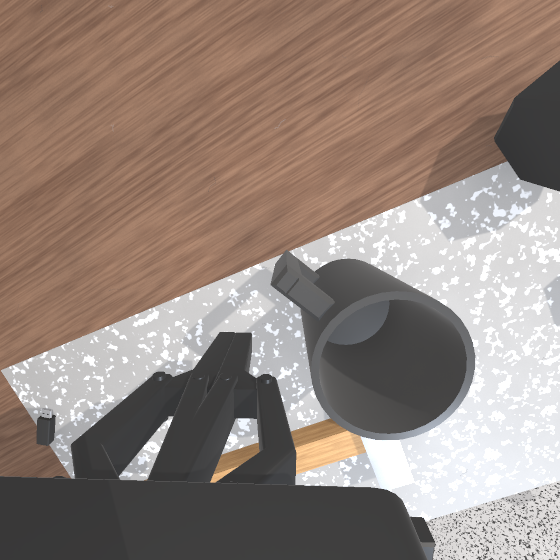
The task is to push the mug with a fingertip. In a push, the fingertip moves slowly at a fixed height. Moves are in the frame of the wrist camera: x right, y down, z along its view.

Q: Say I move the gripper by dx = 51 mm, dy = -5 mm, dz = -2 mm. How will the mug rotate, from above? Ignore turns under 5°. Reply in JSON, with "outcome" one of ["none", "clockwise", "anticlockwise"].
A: {"outcome": "none"}

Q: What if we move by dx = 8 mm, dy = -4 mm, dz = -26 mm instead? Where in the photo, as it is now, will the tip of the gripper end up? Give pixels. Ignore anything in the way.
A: (244, 345)

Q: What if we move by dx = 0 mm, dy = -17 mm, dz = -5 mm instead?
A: (234, 312)

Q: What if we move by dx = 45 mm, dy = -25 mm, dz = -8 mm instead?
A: (318, 297)

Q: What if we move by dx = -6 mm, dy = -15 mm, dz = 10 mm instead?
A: (228, 312)
